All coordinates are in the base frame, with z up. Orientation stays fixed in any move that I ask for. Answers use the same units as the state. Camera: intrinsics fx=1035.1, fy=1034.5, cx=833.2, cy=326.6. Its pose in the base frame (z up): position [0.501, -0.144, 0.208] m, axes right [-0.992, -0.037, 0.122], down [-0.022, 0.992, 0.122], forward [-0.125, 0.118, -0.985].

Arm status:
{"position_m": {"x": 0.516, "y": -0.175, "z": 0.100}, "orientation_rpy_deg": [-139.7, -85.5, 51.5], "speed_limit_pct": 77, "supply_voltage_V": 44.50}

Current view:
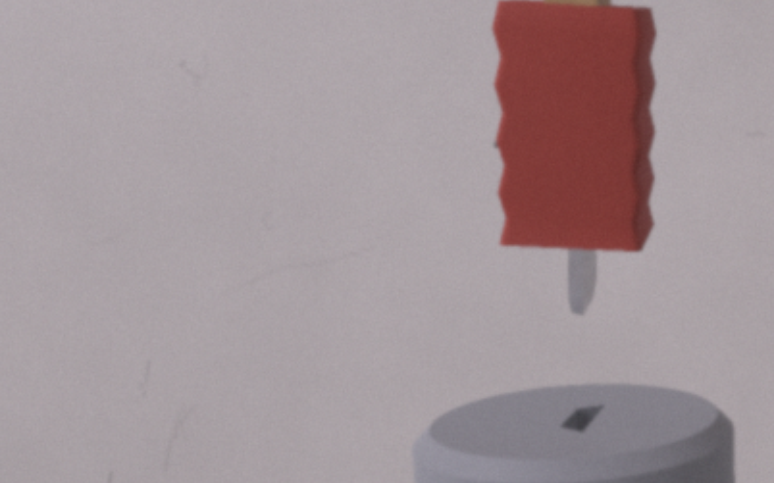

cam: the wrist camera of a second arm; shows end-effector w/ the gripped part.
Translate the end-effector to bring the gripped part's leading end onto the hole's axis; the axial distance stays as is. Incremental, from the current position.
{"x": 0.000, "y": 0.000, "z": 0.003}

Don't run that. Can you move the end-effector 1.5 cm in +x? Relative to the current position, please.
{"x": 0.015, "y": 0.000, "z": 0.000}
